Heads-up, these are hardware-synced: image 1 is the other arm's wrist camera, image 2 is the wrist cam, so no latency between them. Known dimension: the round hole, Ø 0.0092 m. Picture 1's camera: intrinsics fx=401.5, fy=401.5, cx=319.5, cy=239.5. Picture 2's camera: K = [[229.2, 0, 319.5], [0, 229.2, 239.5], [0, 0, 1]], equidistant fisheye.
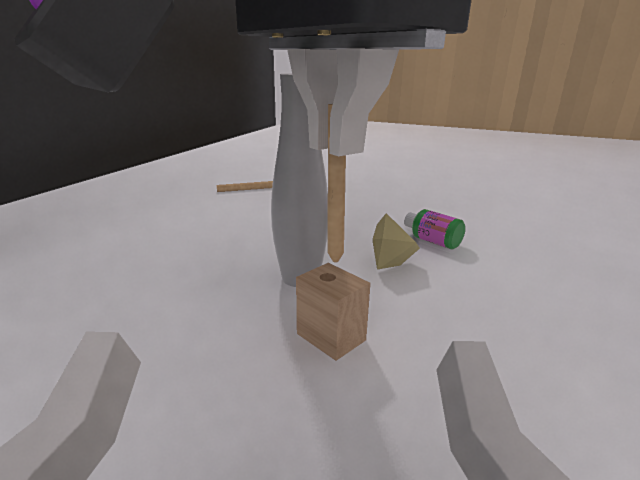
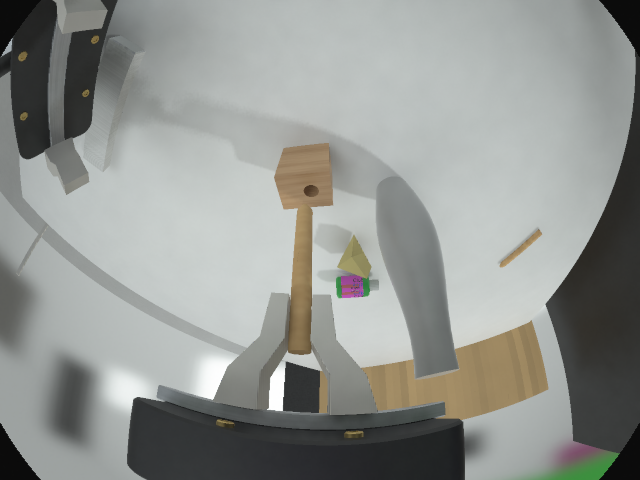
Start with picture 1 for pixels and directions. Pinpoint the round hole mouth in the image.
(327, 277)
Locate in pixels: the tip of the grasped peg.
(335, 261)
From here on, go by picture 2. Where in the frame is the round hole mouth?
(311, 191)
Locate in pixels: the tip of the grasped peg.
(305, 205)
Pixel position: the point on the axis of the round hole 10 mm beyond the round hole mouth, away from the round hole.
(310, 201)
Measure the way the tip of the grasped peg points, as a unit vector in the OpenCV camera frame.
[-0.01, -0.76, 0.65]
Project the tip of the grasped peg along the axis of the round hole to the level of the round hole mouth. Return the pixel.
(306, 194)
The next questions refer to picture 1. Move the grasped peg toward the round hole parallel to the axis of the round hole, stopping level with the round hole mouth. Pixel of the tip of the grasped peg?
(335, 278)
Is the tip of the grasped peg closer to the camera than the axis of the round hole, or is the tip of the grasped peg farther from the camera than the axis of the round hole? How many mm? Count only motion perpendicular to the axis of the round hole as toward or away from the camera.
1 mm closer
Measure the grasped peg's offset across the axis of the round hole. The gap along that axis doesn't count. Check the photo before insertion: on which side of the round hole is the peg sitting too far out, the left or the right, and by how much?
The right, 4 mm
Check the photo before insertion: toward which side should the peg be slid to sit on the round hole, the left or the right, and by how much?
The left, 4 mm
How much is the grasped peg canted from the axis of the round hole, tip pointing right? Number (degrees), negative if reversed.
1
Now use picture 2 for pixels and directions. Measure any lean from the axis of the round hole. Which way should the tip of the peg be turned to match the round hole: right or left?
Right
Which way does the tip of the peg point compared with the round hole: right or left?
Left
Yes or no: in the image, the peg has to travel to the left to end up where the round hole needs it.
No
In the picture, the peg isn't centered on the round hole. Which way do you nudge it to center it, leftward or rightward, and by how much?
Rightward, 3 mm
